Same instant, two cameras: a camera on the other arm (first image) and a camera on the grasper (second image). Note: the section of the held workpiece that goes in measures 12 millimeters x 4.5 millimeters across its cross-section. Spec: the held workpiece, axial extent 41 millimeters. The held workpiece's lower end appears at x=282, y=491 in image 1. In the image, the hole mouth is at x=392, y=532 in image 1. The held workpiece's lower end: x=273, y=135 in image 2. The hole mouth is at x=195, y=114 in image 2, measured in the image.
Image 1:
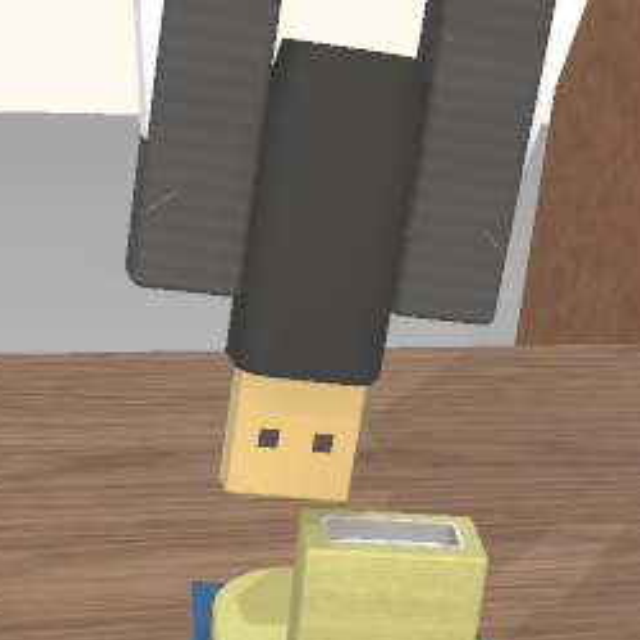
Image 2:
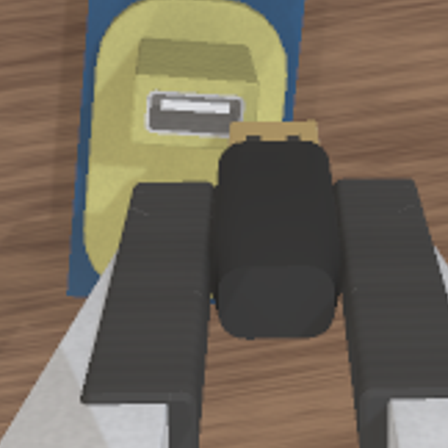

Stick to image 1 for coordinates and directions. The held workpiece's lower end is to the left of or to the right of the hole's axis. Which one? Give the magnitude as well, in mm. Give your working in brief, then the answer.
Tip at x=282, y=491, hole at x=392, y=532
Gap along the axis ≈ 3.1 mm
Pushed straight in, it lands at x=279, y=520
Its miss has a component of 113.3 px to the left
Scale that way ≈ 10.25 px/mm
Offset = 113.3 / 10.25 = 11.1 mm
Answer: Left, 11.1 mm
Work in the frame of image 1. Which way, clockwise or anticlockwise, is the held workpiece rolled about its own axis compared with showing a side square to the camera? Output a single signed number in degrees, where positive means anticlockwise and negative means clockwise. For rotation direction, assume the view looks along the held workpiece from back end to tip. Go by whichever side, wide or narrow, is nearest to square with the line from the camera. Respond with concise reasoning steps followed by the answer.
Across its tip, its midline runs from x=221, y=485 to x=341, y=496
Square to the camera, that would run from x=221, y=481 to x=343, y=500
So it's rolled about 14° anticlockwise
Answer: 14
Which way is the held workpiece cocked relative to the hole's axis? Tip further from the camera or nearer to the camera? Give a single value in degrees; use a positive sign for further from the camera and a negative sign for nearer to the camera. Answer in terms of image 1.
-7
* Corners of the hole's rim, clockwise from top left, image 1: x=325, y=517, x=452, y=524, x=460, y=546, x=330, y=540
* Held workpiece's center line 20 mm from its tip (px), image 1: x=314, y=285
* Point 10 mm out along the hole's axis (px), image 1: x=404, y=436
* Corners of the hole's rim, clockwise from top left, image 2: x=151, y=93, x=241, y=99, x=238, y=135, x=148, y=129
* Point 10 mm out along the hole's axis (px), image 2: x=196, y=137
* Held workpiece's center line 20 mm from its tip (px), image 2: x=274, y=205
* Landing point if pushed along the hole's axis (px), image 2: x=271, y=128
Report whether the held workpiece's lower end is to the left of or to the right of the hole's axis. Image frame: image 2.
Right
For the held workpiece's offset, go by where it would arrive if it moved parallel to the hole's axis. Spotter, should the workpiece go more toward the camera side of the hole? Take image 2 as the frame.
Yes
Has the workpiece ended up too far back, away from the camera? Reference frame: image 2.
Yes
